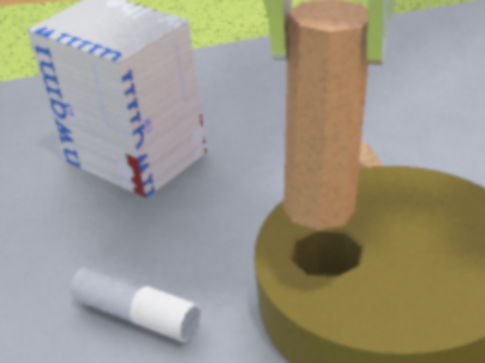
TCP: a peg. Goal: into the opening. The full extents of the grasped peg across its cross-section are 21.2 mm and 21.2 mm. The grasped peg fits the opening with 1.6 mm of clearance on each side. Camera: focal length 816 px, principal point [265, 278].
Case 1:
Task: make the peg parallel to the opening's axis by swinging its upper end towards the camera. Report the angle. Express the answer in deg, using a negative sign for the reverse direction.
3
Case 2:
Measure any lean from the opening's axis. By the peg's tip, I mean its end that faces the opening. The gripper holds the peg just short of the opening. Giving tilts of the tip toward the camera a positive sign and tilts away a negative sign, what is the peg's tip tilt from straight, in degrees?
+3°
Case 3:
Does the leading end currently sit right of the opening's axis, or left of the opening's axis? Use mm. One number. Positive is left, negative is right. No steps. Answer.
2.3
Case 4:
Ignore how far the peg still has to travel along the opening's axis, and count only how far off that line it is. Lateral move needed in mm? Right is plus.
2.3 mm
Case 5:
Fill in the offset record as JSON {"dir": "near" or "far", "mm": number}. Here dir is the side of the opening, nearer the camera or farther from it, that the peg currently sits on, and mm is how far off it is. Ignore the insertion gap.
{"dir": "near", "mm": 14.1}
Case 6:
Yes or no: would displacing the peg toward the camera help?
No
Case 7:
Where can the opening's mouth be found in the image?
[326, 251]
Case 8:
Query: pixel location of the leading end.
[318, 208]
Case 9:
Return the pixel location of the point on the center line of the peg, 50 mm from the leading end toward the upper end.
[327, 63]
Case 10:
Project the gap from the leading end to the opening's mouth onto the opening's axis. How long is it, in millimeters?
30.7 mm
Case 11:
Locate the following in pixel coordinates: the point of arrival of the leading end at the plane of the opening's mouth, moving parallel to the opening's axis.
[320, 278]
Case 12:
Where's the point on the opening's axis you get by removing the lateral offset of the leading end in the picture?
[325, 182]
